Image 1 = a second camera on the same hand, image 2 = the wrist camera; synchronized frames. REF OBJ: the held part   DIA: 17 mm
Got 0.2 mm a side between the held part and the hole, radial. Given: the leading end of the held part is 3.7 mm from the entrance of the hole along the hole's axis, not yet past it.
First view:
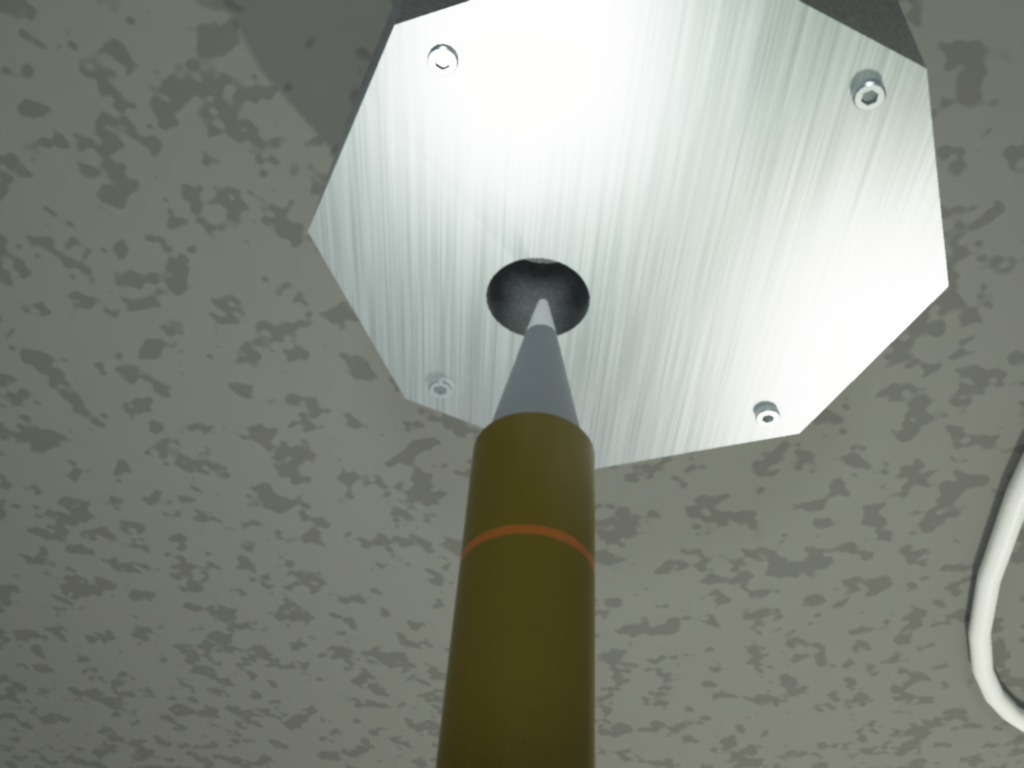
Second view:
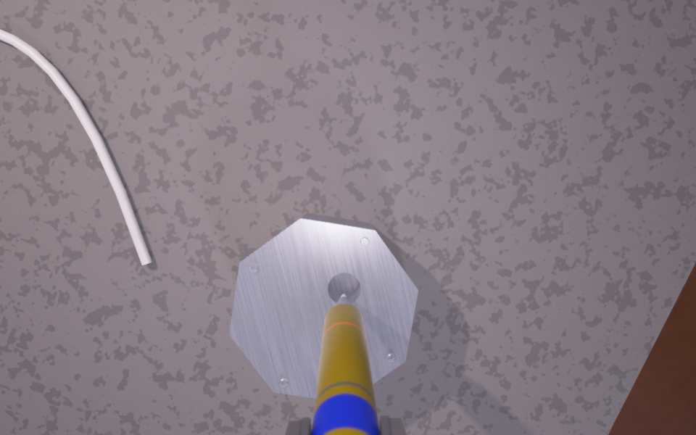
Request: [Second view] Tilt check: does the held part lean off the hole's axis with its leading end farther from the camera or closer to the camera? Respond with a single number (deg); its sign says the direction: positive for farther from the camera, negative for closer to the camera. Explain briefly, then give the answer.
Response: Leading end at [343, 295]
50 mm back along its center line: [344, 337]
If it were straight, that would be at [344, 332]
The difference has a component of 5.9 px farther from the camera
At about 2.48 px/mm, that's 5.9 / 2.48 = 2.4 mm
Its rear end leans asin(2.4 / 50) = 3° that way, so its leading end points closer to the camera
Answer: -3
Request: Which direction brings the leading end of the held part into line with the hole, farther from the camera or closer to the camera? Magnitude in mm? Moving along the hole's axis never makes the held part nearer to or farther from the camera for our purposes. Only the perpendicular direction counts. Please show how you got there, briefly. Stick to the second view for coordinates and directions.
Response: The second view: leading end at [343, 295], hole at [344, 288]
The first view: leading end at [542, 303], hole at [537, 299]
Let g be the gap along the axis, d the offset away from the second view's camera, and s the offset to the right in the second view
s ≈ -0.4 mm
In the second view it looks 3.3 mm out along the axis: 0.26 g + 0.96 d = 3.3
In the first view it looks 0.6 mm out along the axis: 0.64 g - 0.75 d - 0.16 s = 0.6
Solving: g = 3.7 mm, d = 2.4 mm
Answer: Closer, 2.4 mm
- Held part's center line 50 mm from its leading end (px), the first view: [529, 538]
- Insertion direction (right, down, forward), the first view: [0.07, -0.70, 0.71]
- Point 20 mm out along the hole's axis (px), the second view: [344, 300]
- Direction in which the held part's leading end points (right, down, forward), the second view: [-0.02, -0.13, 0.99]
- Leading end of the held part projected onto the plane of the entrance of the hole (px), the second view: [343, 293]
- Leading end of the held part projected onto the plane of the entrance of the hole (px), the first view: [544, 288]
